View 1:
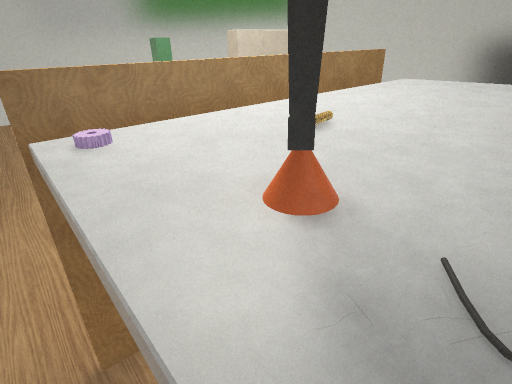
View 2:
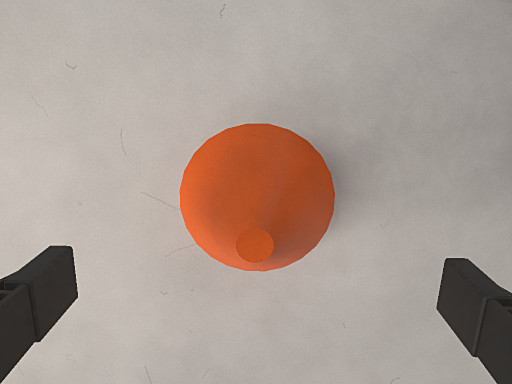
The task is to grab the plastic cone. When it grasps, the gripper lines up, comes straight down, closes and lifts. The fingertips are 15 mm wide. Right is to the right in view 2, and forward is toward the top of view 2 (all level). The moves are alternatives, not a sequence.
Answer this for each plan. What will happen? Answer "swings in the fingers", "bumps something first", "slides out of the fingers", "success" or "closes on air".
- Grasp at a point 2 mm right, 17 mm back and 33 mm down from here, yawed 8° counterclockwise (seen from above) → slides out of the fingers
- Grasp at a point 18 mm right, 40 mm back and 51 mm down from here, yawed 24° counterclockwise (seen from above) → closes on air
